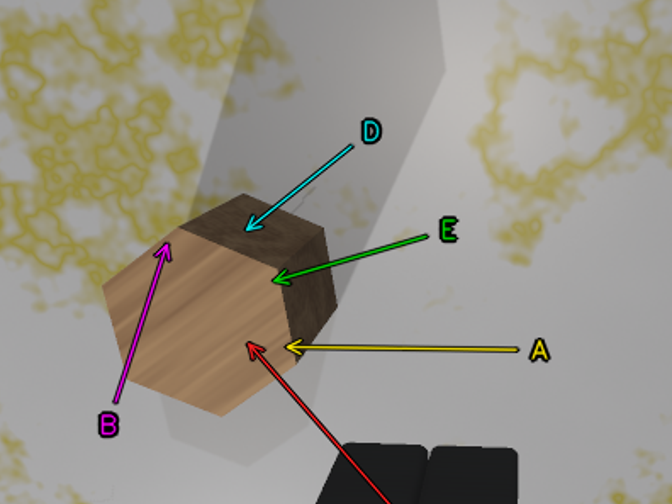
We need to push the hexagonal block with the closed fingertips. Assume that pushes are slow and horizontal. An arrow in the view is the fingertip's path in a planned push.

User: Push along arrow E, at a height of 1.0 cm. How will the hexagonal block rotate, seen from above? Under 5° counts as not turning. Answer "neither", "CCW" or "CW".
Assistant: neither
